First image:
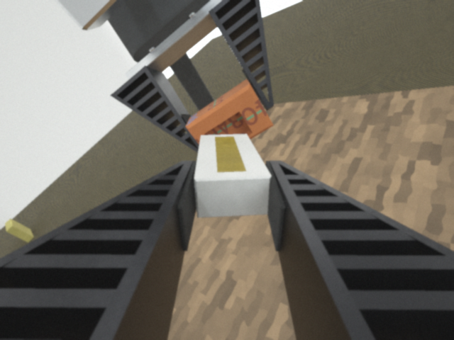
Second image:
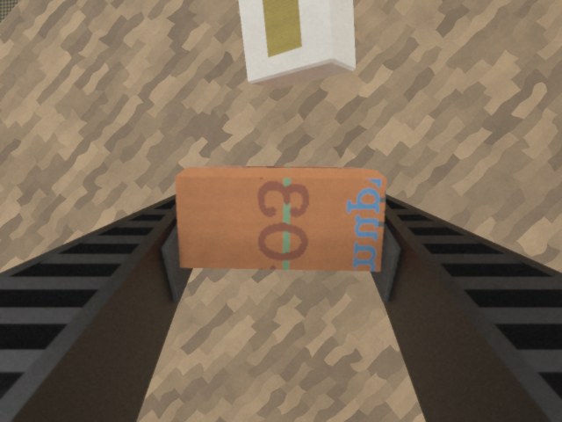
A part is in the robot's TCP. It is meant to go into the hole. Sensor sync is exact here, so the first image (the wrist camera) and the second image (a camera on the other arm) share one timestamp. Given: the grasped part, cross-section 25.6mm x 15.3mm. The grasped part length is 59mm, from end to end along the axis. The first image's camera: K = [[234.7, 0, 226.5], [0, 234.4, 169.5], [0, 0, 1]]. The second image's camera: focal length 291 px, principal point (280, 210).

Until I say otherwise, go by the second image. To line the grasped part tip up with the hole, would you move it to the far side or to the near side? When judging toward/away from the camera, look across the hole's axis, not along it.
Far side
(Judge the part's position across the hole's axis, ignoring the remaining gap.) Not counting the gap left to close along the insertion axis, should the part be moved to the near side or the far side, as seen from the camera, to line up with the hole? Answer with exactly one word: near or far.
far
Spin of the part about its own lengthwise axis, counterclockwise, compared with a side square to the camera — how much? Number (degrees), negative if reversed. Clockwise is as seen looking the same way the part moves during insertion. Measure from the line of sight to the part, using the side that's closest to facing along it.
-29
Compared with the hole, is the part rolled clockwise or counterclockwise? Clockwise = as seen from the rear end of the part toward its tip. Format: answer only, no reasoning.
Clockwise
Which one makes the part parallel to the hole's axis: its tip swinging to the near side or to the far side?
Near side
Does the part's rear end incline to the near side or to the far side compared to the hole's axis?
Near side
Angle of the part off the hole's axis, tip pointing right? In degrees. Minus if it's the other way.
+6
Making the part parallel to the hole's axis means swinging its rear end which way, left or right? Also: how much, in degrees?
6° right
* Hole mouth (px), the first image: (228, 133)
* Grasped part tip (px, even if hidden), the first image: (224, 147)
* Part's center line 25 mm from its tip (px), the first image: (226, 162)
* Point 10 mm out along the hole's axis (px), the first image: (228, 138)
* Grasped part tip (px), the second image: (301, 77)
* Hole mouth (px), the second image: (291, 167)
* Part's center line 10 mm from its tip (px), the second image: (298, 37)
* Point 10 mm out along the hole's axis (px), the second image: (292, 132)
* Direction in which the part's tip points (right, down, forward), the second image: [0.10, 0.97, 0.21]
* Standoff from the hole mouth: 25 mm
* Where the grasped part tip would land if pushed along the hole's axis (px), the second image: (299, 167)
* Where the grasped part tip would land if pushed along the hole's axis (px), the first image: (224, 133)
